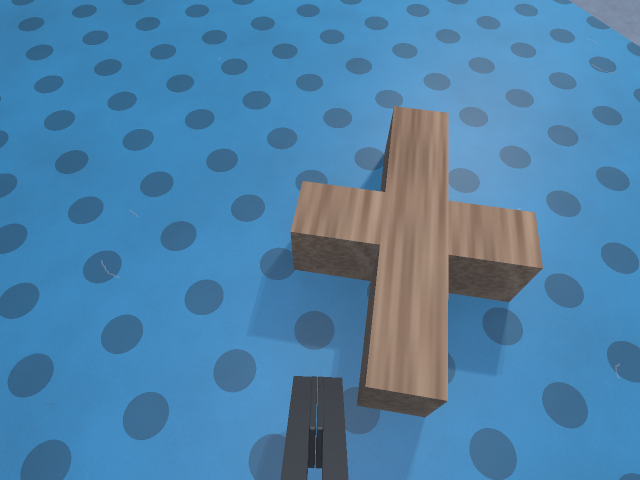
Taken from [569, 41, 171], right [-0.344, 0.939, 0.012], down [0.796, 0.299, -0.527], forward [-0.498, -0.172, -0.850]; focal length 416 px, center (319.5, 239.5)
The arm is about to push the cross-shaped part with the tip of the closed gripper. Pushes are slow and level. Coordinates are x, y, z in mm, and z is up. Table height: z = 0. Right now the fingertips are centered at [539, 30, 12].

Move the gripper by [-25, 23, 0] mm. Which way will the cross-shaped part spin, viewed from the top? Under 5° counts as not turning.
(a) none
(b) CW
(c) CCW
c
